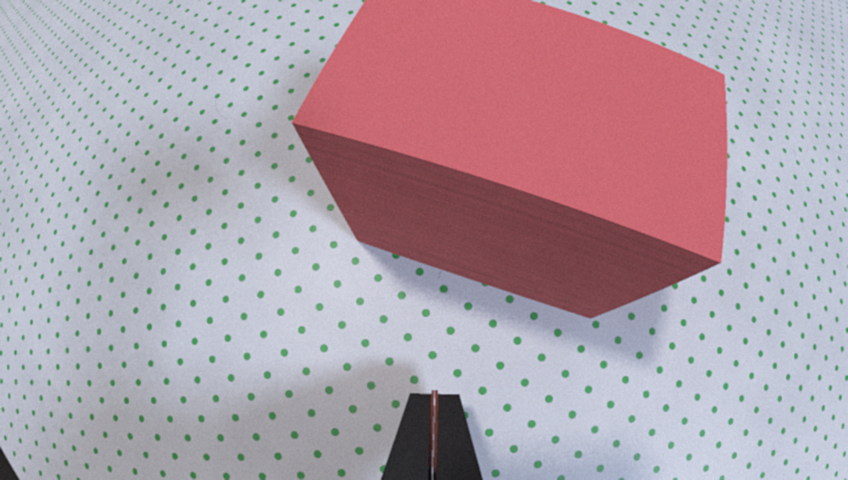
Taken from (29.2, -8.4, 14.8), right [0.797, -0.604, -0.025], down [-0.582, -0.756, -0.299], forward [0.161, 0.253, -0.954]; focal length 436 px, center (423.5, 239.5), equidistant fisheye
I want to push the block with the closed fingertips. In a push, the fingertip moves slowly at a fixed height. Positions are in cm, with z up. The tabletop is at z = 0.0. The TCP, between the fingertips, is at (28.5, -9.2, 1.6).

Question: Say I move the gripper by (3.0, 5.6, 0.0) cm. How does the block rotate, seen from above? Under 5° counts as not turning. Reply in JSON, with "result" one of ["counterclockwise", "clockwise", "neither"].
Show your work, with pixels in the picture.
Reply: The push goes from (434, 410) to (403, 212).
In the picture, it goes mostly up.
The center of mass is at (512, 168). Projected to the push's height, it's at (500, 200).
The push's line passes left of the center of mass.
Pushing up, left of the center of mass, turns it clockwise.
Answer: {"result": "clockwise"}
